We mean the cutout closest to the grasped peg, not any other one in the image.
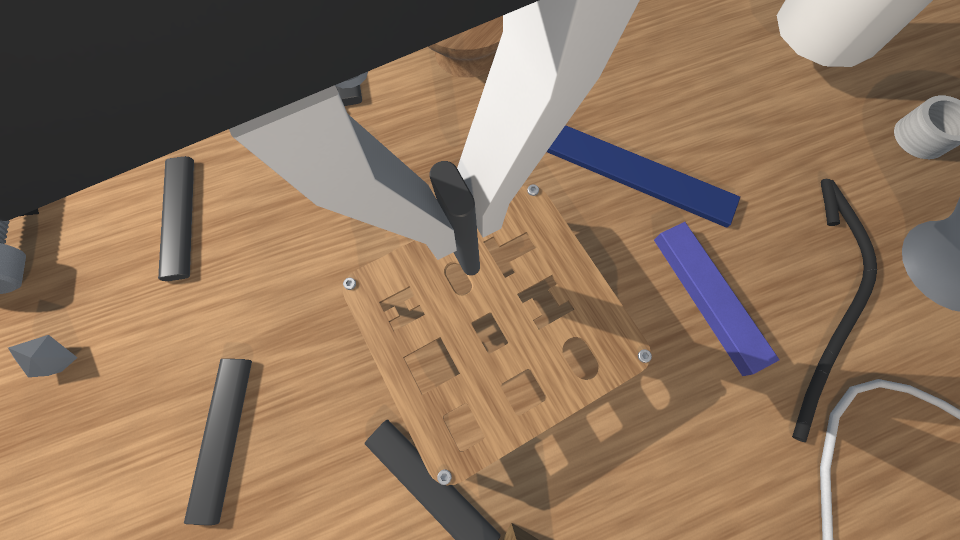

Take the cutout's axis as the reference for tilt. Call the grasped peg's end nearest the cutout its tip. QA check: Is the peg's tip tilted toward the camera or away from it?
The tip is tilted 7° away from the camera.
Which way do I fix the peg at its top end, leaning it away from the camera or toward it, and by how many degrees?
Away from the camera, 7°
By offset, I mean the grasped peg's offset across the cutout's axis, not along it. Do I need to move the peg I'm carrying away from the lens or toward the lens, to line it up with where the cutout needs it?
I need to move it away from the lens.
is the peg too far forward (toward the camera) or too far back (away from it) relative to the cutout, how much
too far forward, 2.2 mm
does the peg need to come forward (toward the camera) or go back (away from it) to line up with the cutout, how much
back, 2.2 mm
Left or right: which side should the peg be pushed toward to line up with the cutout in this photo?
left
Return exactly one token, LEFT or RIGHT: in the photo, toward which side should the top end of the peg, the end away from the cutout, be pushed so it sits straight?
RIGHT
